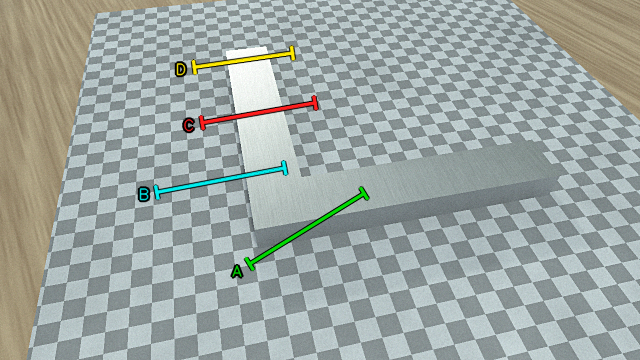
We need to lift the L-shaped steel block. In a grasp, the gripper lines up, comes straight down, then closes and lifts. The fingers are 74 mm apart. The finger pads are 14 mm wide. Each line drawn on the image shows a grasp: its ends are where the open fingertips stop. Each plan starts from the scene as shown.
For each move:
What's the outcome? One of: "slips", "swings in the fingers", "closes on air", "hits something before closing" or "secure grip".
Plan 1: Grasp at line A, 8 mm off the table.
hits something before closing
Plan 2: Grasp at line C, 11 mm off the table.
swings in the fingers
